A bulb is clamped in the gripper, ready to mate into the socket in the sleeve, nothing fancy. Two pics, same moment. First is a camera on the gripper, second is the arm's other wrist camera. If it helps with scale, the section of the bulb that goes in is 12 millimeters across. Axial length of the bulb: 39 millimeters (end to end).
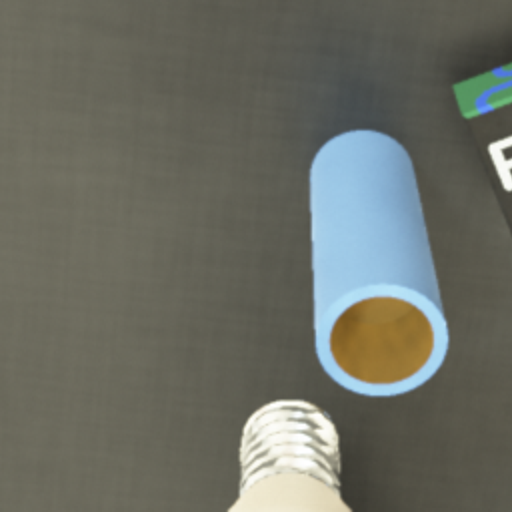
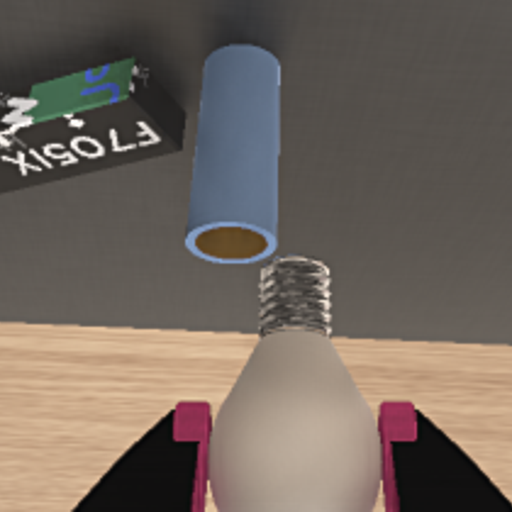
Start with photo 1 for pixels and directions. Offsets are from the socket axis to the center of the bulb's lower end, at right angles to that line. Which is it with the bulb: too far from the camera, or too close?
Too far from the camera, 6.8 mm.
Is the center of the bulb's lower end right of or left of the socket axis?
left
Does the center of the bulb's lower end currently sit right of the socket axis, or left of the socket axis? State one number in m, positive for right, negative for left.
-0.0122
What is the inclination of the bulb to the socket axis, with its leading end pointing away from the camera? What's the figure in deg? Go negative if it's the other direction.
0
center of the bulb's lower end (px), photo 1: (289, 436)
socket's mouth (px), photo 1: (381, 341)
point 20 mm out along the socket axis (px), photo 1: (396, 462)
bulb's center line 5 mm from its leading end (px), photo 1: (289, 467)
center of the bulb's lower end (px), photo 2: (295, 269)
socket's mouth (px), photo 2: (231, 243)
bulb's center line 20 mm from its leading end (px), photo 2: (295, 401)
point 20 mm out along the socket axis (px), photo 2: (223, 361)
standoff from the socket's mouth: 0.0080 m
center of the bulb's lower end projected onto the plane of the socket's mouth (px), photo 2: (295, 224)
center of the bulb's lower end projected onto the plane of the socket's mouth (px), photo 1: (289, 389)
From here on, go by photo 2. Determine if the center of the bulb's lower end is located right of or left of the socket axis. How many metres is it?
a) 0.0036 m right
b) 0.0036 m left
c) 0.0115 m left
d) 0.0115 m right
d
